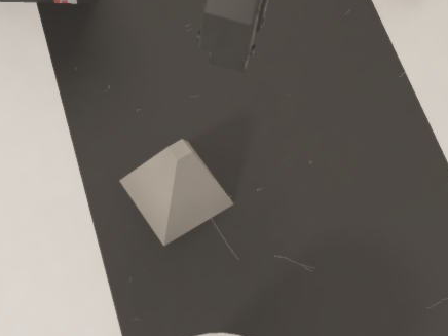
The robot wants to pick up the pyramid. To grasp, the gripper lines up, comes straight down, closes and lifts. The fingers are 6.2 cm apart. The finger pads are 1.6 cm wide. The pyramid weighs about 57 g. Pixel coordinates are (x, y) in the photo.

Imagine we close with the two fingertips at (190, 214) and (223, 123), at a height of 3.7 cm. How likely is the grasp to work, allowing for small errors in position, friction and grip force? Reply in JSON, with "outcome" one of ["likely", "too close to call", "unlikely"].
{"outcome": "unlikely"}
